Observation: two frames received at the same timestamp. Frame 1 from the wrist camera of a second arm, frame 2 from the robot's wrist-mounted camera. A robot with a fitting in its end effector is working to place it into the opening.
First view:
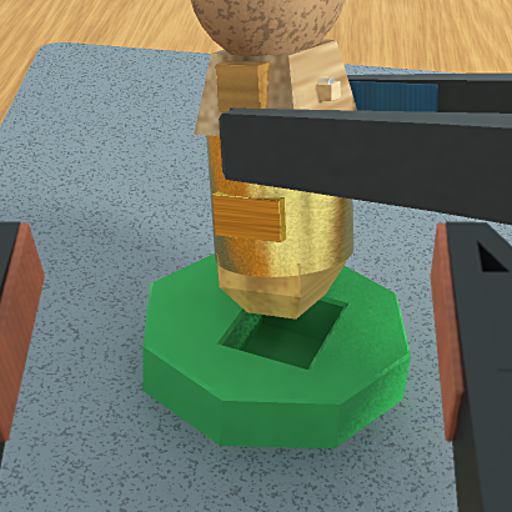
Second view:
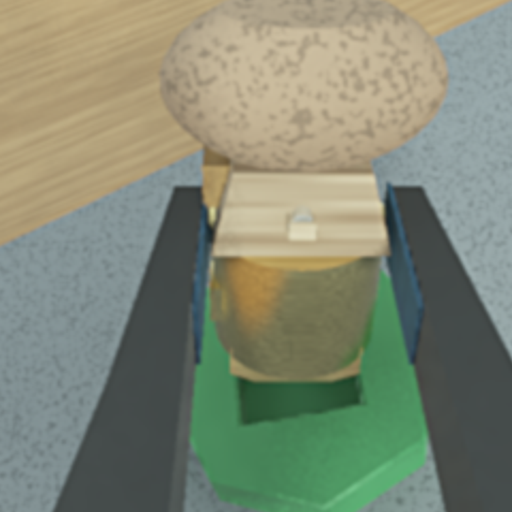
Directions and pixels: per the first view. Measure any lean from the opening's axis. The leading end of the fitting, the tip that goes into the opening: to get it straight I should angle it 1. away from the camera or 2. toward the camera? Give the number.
1
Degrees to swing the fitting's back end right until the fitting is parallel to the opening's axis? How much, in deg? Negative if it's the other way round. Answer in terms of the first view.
7.6
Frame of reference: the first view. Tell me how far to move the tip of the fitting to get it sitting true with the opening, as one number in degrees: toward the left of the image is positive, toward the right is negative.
7.6°
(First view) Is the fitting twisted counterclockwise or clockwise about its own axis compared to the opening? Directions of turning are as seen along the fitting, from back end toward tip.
clockwise
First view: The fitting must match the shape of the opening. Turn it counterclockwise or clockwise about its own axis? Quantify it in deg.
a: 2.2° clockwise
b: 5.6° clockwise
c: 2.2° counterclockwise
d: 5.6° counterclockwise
d
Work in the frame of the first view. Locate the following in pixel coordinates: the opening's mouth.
(285, 322)
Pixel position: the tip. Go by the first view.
(287, 303)
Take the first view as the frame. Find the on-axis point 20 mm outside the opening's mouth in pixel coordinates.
(291, 261)
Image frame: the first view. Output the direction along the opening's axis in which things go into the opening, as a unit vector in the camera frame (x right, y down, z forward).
[-0.10, 0.82, 0.56]
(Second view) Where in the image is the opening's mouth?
(295, 369)
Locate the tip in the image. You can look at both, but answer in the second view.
(291, 358)
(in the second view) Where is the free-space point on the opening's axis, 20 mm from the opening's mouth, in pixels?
(285, 333)
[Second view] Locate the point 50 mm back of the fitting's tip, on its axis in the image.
(297, 211)
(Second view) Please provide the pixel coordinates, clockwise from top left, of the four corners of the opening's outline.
(233, 340), (344, 319), (363, 401), (241, 424)
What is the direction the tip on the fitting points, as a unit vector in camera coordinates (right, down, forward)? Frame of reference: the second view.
[0.00, 0.84, 0.54]
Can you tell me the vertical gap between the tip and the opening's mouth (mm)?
6.6 mm
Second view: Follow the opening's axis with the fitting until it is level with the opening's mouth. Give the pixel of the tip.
(294, 369)
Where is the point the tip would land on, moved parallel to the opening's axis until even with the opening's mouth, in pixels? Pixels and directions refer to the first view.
(285, 322)
